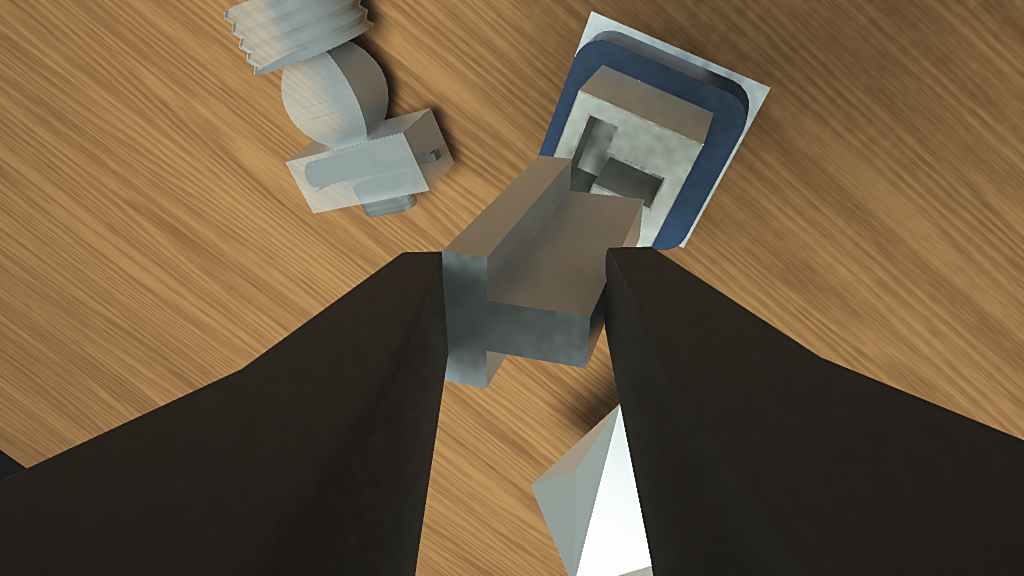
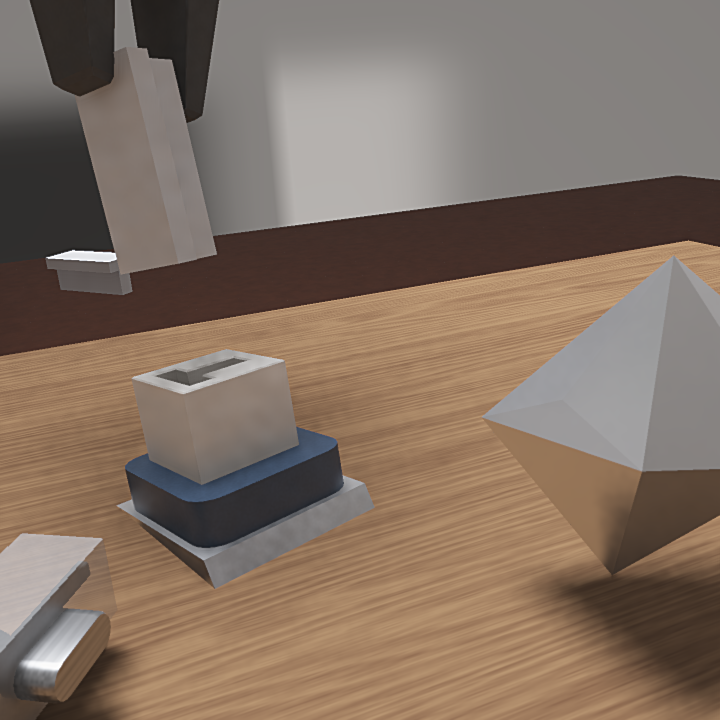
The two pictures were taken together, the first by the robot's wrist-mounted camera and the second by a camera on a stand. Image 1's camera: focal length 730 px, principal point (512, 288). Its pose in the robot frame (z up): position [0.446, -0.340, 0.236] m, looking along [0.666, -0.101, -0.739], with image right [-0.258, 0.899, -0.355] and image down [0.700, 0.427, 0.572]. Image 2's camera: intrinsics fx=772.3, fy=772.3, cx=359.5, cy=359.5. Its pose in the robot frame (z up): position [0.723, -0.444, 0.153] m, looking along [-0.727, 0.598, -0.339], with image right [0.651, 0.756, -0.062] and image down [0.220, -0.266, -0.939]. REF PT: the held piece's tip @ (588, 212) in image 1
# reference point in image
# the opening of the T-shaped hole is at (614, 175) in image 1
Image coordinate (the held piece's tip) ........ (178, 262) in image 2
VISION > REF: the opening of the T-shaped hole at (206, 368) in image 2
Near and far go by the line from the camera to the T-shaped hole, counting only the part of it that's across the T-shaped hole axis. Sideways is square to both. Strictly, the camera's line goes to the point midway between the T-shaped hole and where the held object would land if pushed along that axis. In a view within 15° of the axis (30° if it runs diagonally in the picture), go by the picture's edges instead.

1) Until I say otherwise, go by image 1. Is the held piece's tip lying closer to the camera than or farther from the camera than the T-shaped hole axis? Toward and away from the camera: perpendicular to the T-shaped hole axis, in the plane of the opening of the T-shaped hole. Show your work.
Image 1: leading end at (588, 212), T-shaped hole at (614, 175)
Image 2: leading end at (178, 262), T-shaped hole at (206, 368)
Let g be the gap along the axis, d the offset away from image 1's camera, and s the offset to the right in image 1
s ≈ -0.8 mm
In image 1 it looks 9.2 mm out along the axis: 0.41 g + 0.91 d + 0.01 s = 9.2
In image 2 it looks 29.8 mm out along the axis: 0.97 g - 0.21 d + 0.08 s = 29.8
Solving: g = 30.0 mm, d = -3.4 mm
=> Closer
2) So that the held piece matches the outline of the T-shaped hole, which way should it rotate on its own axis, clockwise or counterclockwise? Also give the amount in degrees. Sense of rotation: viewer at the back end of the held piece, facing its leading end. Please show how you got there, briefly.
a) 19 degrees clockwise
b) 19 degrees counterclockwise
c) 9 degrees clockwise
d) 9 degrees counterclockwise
Across its leading end, its midline runs from (537, 206) to (641, 219)
Matched to the T-shaped hole, that would run from (540, 190) to (637, 234)
So it's rolled about 19° counterclockwise
=> a
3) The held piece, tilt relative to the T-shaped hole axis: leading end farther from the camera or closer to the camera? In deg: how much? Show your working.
If it were straight, the held piece would be seen about 27° from end-on
It's seen about 22° from end-on
Its back end leans 27 - 22 = 5° closer to the camera, so its leading end points farther from the camera
=> Farther, 5 degrees
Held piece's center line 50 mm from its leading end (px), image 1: (519, 321)
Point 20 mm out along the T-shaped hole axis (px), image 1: (595, 207)
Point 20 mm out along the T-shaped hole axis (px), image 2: (193, 298)
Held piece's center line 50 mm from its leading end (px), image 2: (132, 73)
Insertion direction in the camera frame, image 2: [0.14, 0.96, 0.25]
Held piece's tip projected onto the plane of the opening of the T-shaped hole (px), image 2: (199, 367)
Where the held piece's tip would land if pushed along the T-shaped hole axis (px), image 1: (617, 162)
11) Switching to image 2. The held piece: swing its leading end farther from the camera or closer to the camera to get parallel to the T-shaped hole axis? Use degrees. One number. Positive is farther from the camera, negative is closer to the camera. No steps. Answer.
5
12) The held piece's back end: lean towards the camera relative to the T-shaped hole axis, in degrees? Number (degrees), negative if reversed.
-5
